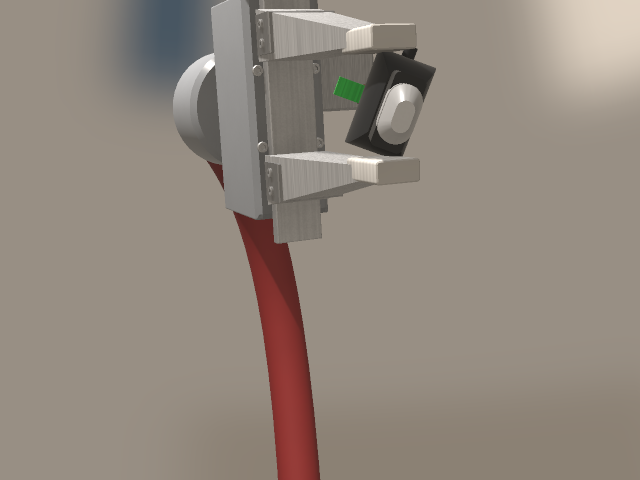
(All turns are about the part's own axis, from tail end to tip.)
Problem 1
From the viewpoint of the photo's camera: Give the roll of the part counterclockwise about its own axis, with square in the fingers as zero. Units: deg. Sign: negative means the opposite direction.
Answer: -23

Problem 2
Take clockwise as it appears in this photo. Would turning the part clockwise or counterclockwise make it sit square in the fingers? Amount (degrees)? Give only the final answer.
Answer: 23 degrees counterclockwise

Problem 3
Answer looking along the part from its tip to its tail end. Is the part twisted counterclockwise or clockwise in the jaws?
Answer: Clockwise

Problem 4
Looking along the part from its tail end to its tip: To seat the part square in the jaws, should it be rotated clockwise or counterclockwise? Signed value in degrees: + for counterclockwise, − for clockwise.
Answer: -23
